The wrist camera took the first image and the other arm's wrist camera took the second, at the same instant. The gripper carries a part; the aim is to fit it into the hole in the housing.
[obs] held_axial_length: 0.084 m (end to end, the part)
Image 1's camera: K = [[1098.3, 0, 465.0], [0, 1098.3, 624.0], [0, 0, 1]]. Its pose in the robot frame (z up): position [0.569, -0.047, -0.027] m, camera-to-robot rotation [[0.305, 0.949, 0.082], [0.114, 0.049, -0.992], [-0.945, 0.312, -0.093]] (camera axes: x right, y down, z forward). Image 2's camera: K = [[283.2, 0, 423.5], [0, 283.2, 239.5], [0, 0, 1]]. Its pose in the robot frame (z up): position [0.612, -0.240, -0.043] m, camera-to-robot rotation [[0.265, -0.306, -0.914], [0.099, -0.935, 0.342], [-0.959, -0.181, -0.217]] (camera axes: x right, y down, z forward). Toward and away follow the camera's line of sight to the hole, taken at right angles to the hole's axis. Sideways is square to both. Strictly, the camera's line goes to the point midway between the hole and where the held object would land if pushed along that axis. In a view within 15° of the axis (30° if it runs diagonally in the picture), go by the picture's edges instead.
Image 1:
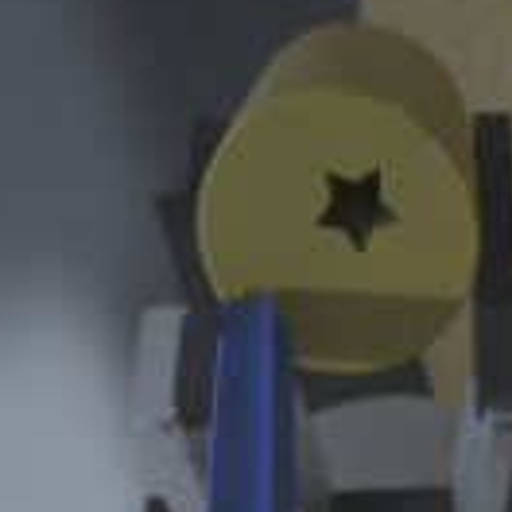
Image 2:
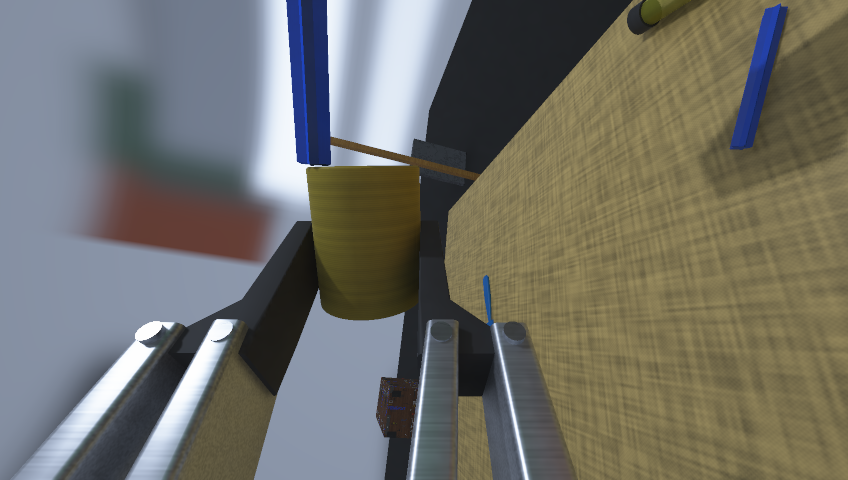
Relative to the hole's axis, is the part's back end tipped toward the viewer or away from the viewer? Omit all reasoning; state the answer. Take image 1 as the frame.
away
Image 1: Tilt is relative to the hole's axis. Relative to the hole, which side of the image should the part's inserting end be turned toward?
Right
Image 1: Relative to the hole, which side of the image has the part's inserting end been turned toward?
Left
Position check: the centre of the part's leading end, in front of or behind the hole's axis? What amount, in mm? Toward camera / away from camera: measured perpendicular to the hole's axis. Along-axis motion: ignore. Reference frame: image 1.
18.1 mm behind
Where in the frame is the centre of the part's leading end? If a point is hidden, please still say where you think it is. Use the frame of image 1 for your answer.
(253, 320)
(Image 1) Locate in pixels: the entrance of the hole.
(356, 208)
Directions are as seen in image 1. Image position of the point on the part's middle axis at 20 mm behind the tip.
(251, 402)
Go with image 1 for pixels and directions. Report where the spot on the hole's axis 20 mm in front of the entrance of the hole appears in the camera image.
(346, 264)
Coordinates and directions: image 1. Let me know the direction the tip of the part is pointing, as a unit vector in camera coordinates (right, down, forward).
[-0.12, -0.68, 0.72]
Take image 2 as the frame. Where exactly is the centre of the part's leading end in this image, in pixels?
(316, 164)
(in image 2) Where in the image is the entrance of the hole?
(374, 166)
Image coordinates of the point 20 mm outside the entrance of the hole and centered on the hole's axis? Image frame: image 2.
(370, 102)
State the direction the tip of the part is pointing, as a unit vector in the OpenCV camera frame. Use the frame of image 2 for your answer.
[-0.09, 0.94, 0.34]
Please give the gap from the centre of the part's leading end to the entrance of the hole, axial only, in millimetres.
0.7
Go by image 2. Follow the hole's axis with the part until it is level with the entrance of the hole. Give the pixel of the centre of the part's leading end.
(316, 166)
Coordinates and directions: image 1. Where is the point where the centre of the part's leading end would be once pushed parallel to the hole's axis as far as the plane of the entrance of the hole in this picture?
(254, 318)
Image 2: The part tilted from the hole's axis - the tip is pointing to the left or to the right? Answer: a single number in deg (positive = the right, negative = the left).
-4.0
